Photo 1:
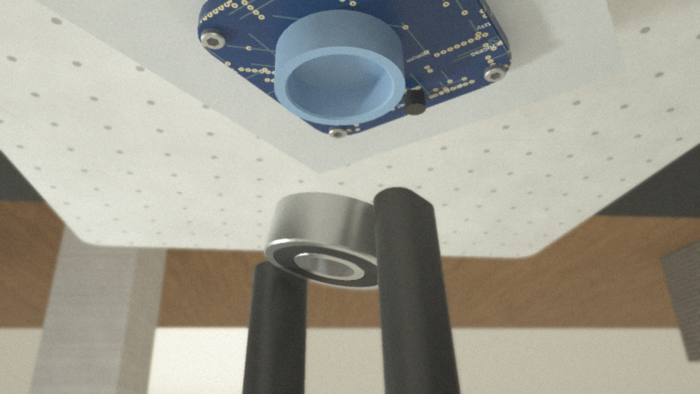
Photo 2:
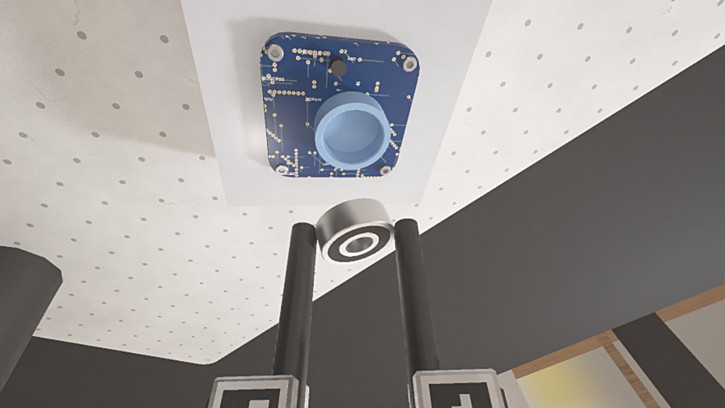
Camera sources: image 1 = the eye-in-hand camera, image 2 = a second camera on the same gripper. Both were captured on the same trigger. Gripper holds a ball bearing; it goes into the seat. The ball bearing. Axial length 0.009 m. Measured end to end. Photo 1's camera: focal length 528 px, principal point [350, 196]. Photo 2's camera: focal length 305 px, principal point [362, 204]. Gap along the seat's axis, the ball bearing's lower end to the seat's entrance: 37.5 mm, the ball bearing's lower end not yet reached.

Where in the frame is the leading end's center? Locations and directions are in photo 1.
[339, 222]
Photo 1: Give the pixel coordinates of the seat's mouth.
[339, 90]
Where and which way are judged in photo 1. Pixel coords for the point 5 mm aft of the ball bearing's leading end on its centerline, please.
[333, 247]
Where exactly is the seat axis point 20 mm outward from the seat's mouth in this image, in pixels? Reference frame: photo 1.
[341, 165]
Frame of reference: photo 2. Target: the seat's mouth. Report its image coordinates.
[353, 139]
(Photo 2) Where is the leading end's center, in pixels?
[351, 222]
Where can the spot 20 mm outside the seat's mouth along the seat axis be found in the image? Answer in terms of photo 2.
[361, 169]
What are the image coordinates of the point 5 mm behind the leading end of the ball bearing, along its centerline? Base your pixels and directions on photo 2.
[355, 234]
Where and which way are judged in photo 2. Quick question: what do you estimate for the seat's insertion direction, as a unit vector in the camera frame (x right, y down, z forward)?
[-0.17, -0.68, 0.71]
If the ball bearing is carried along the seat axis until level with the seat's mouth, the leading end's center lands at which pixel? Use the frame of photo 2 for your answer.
[338, 157]
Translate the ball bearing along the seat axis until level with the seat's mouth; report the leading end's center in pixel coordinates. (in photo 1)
[337, 62]
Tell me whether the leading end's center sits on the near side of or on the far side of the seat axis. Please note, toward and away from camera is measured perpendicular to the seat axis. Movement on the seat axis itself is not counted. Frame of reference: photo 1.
Near side
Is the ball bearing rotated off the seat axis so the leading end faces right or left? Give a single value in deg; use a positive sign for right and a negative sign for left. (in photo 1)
12
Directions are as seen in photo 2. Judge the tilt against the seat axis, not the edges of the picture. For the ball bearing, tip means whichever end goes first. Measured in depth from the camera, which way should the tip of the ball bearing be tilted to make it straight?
Away from the camera
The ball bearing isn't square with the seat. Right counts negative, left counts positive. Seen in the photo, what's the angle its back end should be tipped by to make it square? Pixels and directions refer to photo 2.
7°
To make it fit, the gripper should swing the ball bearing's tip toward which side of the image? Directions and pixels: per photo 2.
Right
